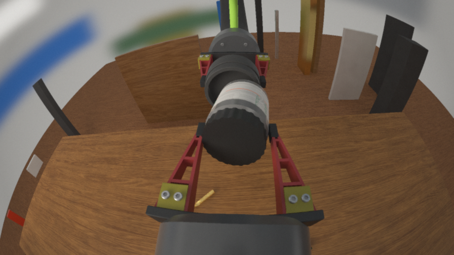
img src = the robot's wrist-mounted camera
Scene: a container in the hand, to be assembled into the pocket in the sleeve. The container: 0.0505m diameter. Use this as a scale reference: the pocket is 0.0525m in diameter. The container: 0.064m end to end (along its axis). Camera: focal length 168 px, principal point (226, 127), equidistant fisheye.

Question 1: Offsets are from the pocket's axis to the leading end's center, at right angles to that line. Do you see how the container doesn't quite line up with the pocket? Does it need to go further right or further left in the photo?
It needs to go further left.
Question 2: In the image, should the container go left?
Yes
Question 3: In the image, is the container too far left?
No
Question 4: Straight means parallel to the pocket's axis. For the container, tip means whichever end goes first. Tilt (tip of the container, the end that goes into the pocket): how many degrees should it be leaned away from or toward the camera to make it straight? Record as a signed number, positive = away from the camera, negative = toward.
-8°
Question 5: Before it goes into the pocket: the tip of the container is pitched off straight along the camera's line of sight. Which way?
Away from the lens
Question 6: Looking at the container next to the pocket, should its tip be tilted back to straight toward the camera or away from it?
Its tip should be tilted back toward the camera.
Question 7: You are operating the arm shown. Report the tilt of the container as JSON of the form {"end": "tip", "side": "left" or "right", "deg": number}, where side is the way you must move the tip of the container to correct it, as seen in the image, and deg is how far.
{"end": "tip", "side": "left", "deg": 9}
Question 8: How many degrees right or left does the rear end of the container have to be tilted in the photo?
9° right.
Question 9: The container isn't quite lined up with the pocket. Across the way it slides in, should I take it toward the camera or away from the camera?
toward
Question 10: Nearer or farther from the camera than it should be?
farther
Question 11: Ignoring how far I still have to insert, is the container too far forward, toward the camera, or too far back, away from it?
It's too far back.
